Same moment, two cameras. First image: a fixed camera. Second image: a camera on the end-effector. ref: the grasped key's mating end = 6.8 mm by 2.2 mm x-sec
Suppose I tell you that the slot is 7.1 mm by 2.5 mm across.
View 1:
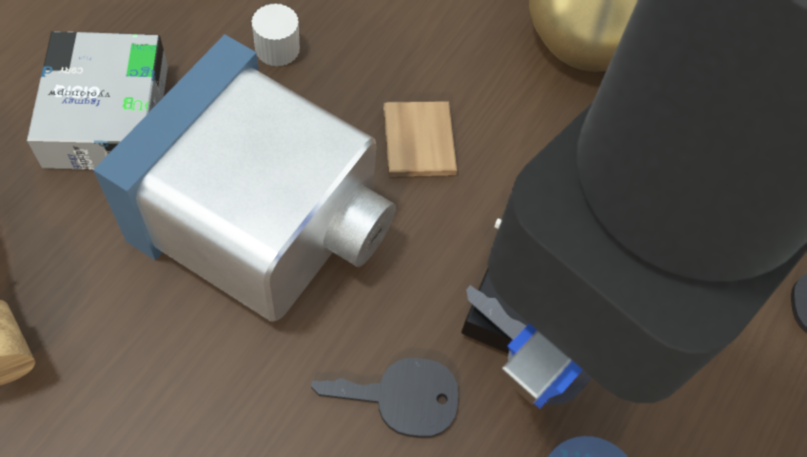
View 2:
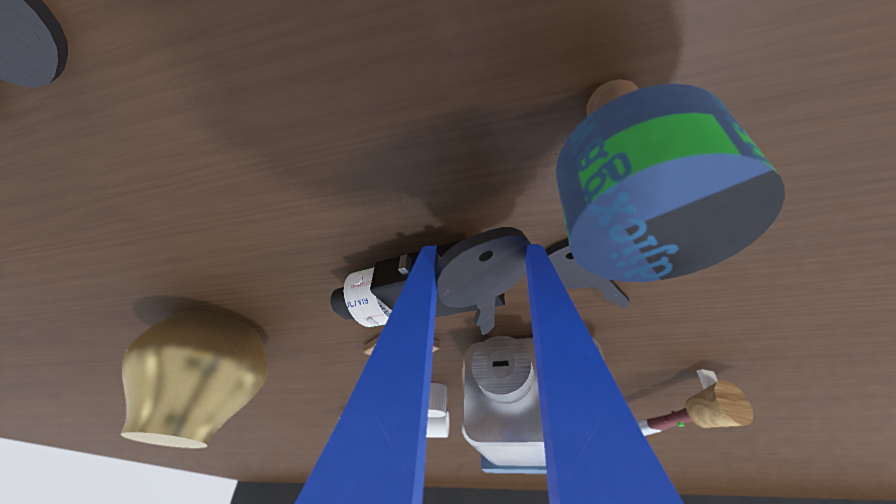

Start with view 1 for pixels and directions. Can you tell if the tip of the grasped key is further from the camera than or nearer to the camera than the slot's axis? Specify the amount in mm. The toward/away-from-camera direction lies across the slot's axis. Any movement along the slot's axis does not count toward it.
2.6 mm nearer

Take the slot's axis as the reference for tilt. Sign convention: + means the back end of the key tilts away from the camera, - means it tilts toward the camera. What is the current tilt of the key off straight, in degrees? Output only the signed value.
-5

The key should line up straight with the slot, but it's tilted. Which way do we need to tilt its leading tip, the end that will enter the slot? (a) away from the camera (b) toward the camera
b

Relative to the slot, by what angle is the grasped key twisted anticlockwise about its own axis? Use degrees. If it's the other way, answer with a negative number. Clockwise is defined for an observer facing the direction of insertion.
24

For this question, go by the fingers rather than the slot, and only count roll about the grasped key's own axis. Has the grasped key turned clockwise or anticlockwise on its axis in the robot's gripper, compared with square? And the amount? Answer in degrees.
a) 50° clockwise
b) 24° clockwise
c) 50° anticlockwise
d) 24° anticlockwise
d
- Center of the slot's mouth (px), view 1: (376, 235)
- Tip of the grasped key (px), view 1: (468, 287)
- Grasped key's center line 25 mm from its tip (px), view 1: (523, 335)
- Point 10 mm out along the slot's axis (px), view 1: (399, 249)
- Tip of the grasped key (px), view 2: (483, 331)
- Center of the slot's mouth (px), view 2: (500, 363)
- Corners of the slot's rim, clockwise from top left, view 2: (492, 361), (508, 360), (508, 366), (492, 366)
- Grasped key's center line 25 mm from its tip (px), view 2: (483, 294)
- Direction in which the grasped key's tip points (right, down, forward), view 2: [0.08, 0.61, 0.79]
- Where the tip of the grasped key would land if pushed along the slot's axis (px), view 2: (501, 369)
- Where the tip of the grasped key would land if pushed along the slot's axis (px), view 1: (376, 232)

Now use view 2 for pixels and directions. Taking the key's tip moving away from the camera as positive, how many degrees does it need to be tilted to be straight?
-4°

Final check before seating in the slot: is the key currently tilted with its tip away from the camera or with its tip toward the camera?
It is tilted with its tip 4° away from the camera.
